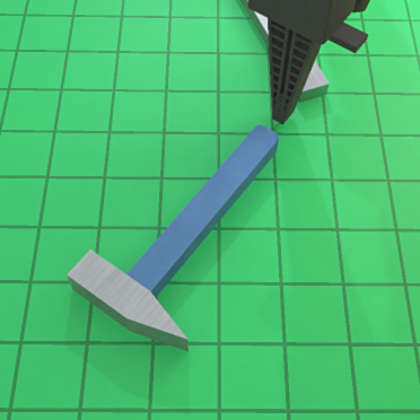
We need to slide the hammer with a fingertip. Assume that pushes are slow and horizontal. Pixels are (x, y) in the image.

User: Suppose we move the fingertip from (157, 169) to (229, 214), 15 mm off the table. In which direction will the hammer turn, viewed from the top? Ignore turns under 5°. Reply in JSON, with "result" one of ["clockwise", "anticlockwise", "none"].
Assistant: {"result": "clockwise"}
